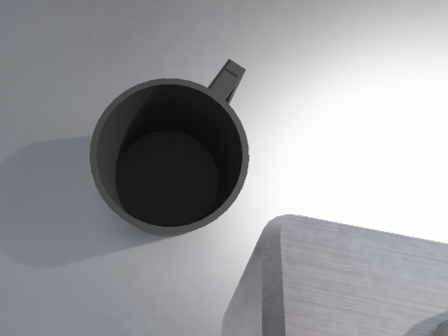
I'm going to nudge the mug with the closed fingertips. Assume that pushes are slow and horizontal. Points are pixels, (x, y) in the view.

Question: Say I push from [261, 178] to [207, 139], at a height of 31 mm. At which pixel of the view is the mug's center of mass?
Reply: [173, 163]

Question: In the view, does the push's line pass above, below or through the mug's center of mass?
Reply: Above it

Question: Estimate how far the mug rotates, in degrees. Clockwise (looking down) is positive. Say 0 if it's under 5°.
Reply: -19
